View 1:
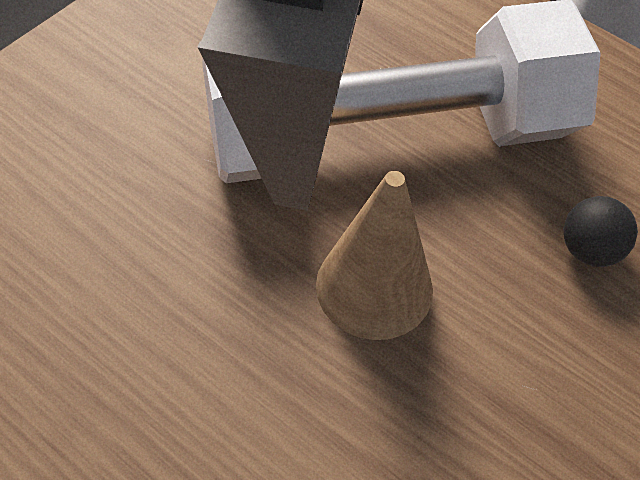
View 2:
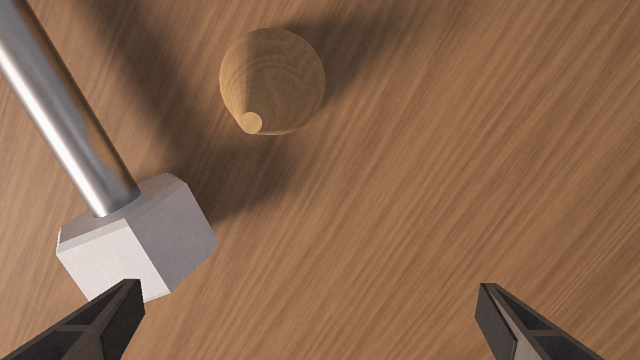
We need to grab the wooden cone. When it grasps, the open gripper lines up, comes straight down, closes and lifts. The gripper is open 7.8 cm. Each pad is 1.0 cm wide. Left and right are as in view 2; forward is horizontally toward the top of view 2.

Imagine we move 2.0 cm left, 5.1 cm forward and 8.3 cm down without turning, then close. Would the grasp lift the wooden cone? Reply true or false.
false

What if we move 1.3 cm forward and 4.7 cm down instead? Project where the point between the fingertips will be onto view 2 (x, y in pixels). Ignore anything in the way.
(312, 174)

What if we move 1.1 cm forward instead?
(310, 259)
